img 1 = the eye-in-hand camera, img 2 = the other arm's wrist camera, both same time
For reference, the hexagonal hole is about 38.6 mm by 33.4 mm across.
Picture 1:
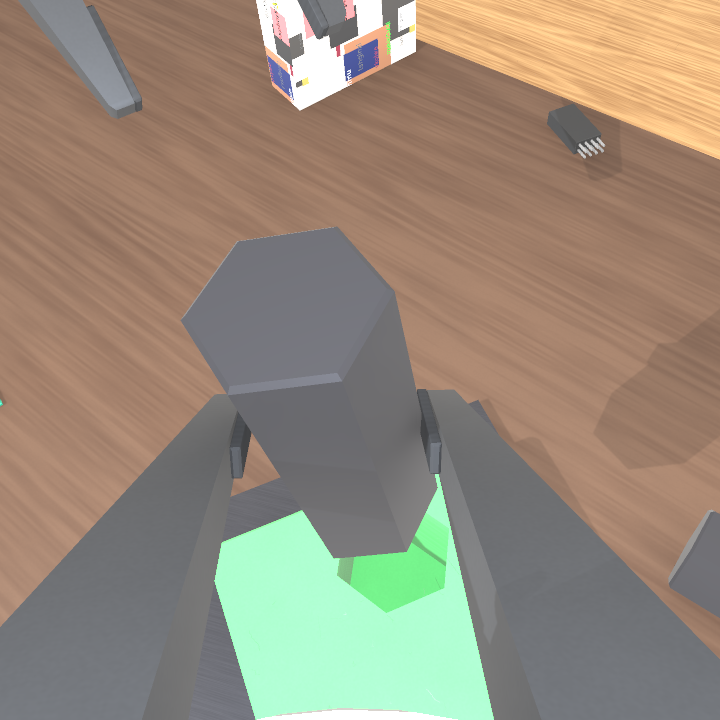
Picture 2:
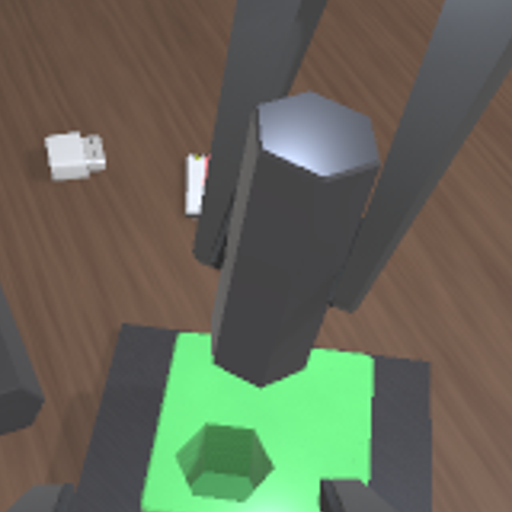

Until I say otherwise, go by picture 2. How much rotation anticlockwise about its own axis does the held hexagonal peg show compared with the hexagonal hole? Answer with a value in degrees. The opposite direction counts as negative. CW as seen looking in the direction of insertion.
-20
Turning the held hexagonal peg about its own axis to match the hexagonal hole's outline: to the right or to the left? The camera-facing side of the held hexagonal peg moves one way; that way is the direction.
Right
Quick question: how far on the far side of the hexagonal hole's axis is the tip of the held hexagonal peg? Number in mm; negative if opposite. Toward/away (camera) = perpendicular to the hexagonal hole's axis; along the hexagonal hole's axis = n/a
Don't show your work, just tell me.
6
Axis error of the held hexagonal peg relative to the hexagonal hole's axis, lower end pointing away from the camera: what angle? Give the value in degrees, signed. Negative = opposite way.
0
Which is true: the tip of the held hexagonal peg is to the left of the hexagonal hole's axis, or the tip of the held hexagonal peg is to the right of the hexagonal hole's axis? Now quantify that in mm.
8 mm right
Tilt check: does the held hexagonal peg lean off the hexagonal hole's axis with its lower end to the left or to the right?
Left
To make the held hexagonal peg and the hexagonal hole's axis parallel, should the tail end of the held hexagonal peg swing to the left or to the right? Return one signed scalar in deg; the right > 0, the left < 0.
-6
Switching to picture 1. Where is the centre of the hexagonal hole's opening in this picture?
[393, 551]
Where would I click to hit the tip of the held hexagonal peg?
[367, 496]
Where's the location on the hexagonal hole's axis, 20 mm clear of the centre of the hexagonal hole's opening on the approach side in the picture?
[391, 527]
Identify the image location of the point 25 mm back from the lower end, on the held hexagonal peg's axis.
[349, 453]
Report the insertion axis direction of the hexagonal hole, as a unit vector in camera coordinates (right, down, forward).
[0.07, 0.56, 0.82]
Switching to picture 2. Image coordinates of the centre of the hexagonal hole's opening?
[224, 461]
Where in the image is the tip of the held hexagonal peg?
[256, 347]
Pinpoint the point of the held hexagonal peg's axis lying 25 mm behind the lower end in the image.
[271, 294]
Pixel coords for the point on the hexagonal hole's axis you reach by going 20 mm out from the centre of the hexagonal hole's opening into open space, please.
[226, 431]
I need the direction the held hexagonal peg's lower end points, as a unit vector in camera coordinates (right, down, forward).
[-0.15, 0.53, 0.83]
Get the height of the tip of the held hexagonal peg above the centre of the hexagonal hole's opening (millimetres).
61
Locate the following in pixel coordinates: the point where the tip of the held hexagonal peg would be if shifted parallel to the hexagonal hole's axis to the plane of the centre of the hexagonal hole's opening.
[245, 450]
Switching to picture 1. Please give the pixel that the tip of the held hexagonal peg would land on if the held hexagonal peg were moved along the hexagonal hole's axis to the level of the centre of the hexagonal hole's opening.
[379, 578]
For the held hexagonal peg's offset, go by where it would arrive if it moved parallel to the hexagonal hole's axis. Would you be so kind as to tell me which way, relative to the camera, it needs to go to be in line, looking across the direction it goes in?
Away from the camera
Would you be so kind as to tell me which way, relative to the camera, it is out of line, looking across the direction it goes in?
Toward the camera
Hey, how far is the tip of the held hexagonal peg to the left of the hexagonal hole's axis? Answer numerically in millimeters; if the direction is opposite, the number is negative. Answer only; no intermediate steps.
5
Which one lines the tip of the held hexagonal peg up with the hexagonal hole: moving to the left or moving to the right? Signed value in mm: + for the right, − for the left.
5
